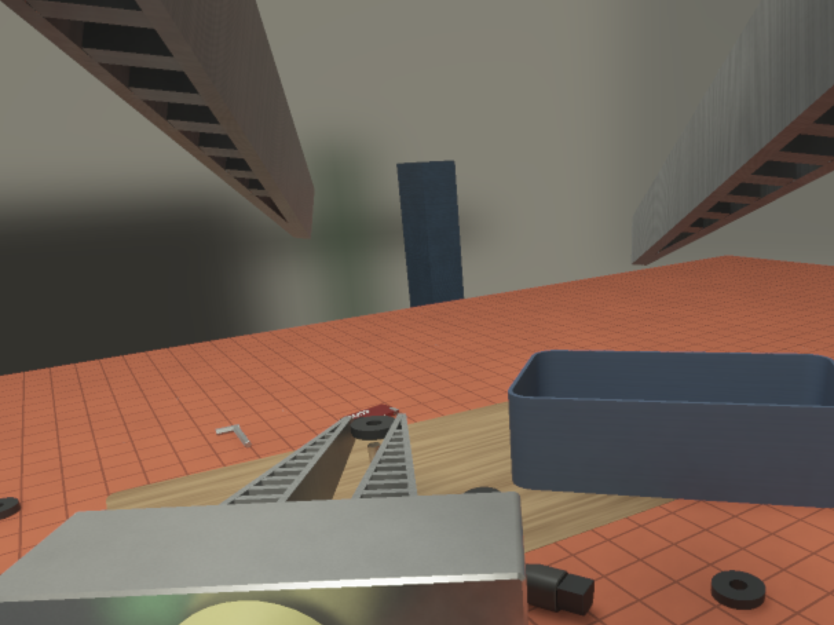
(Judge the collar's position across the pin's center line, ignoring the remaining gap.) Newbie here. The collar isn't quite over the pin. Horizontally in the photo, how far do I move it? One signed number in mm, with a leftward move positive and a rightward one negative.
+1.1 mm

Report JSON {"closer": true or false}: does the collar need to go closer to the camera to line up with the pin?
{"closer": false}

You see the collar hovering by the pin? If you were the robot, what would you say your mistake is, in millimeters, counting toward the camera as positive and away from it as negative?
+2.8 mm

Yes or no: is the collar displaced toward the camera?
Yes
